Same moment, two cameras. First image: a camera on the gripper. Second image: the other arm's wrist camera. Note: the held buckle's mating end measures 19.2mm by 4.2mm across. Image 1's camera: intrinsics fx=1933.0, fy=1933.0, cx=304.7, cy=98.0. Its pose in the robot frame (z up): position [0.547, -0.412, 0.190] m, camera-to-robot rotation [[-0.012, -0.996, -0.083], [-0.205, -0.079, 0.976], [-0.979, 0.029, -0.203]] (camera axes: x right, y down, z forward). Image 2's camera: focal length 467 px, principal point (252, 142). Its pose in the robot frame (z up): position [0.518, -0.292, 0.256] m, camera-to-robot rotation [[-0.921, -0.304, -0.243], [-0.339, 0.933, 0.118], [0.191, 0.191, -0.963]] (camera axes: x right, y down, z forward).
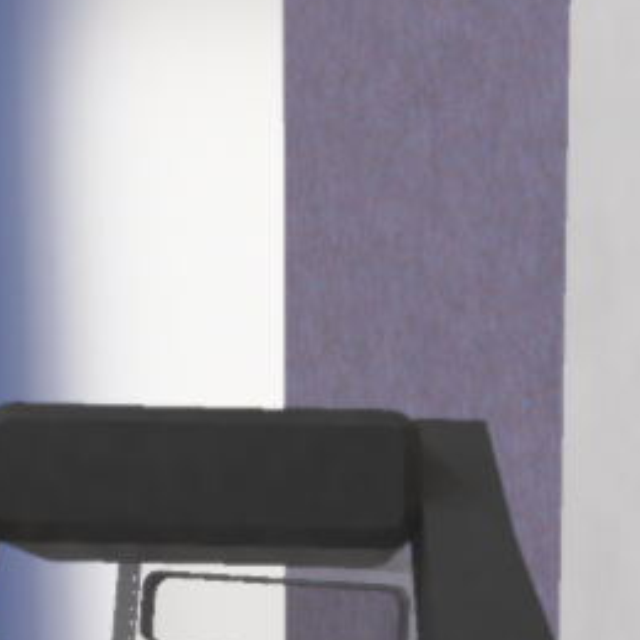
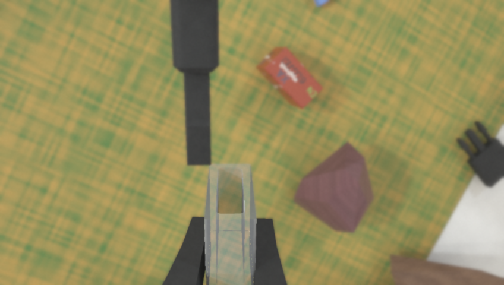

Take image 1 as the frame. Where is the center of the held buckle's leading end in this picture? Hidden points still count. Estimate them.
(222, 524)
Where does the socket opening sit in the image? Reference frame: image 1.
(275, 614)
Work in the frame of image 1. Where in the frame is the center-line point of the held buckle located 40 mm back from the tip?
(198, 473)
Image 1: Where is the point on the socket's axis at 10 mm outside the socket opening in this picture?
(274, 611)
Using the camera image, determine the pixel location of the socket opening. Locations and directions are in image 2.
(230, 188)
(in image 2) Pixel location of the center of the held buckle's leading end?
(199, 146)
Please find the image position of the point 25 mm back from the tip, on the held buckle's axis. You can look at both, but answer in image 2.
(196, 9)
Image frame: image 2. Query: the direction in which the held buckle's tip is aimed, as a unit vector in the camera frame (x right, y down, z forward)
[-0.02, 0.93, 0.37]
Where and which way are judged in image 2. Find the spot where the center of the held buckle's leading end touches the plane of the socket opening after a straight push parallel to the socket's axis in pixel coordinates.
(201, 197)
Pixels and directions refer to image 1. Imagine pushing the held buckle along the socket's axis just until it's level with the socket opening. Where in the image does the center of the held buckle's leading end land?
(227, 534)
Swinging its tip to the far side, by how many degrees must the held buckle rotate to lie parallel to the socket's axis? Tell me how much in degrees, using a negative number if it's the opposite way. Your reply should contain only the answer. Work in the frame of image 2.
0.0
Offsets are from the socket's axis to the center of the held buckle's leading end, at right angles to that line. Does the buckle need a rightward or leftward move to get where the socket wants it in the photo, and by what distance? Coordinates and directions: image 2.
Rightward, 5.8 mm
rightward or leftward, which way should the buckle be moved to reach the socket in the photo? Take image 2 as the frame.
rightward
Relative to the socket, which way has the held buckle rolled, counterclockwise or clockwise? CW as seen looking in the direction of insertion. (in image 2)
Counterclockwise
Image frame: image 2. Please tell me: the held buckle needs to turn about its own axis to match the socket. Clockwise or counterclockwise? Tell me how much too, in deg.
Clockwise, 2.3°
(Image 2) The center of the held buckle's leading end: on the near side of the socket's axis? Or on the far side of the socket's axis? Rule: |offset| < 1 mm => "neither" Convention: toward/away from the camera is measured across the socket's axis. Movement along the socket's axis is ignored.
Near side
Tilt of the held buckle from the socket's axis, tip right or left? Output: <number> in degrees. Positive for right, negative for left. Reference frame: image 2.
0.0
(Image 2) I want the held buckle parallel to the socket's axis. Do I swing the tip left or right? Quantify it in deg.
0.0°
